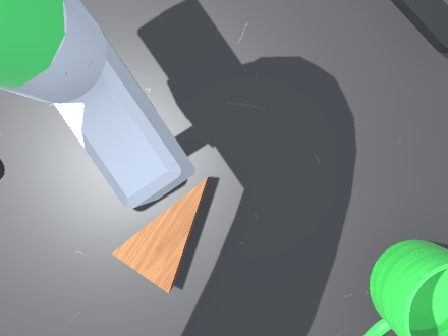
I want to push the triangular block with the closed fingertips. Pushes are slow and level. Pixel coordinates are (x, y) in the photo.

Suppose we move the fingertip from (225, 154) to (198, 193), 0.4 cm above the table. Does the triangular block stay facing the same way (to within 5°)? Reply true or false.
true
